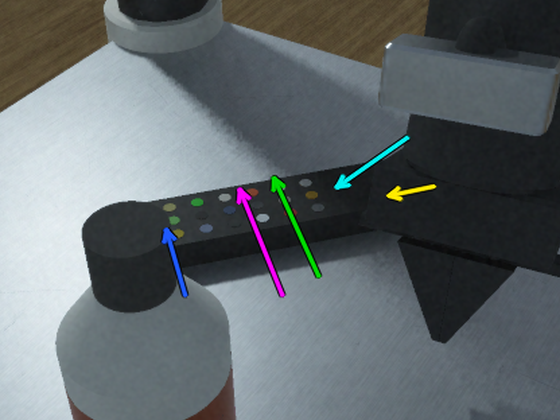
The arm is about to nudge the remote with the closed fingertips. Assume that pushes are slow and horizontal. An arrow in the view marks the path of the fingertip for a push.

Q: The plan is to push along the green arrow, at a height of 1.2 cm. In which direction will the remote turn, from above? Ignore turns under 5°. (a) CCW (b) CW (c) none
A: a
